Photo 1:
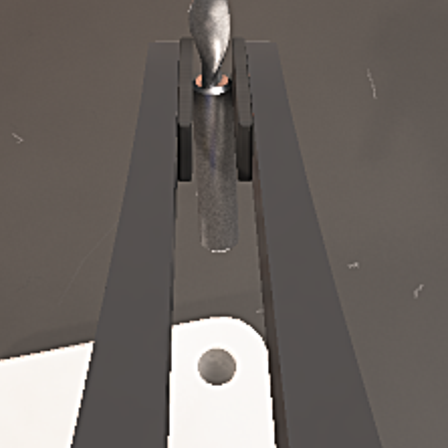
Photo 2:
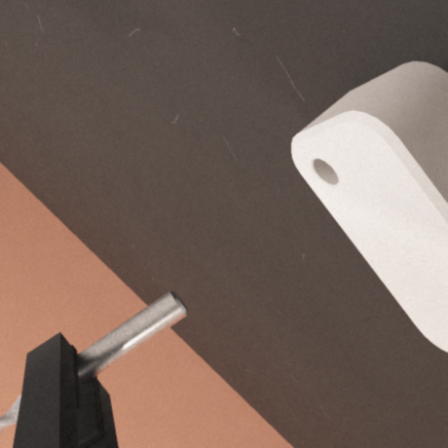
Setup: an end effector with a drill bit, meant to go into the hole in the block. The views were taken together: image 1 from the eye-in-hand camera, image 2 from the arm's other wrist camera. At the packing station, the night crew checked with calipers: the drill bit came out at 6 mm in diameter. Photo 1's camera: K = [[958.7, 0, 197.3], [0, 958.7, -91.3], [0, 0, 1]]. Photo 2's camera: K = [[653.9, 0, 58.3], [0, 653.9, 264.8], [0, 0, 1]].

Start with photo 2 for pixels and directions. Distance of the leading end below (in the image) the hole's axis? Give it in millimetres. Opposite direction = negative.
+2
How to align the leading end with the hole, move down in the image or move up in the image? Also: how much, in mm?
Up, 2 mm
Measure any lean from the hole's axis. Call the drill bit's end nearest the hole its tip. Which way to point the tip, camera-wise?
Away from the camera.
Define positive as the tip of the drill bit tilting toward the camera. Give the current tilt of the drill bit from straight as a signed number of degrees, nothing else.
19
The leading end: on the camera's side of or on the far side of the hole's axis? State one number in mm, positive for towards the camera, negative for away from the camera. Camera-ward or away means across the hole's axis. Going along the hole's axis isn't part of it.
+3
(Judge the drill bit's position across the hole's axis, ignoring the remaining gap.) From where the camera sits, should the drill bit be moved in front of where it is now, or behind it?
behind
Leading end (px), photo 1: (219, 241)
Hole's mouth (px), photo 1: (216, 365)
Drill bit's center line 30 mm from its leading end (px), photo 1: (210, 61)
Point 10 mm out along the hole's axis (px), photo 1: (217, 335)
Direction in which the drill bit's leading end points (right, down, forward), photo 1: [0.05, 0.96, 0.29]
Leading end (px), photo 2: (181, 301)
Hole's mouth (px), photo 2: (324, 172)
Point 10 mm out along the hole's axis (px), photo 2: (289, 201)
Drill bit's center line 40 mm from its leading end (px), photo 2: (26, 406)
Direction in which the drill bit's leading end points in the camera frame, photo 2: [0.78, -0.57, -0.24]
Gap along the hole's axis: 42 mm
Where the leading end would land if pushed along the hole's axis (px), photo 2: (335, 173)
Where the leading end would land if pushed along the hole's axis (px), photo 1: (216, 384)
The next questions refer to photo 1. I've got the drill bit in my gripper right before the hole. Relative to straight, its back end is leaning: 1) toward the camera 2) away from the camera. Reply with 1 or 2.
2
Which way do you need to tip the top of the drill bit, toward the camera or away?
toward
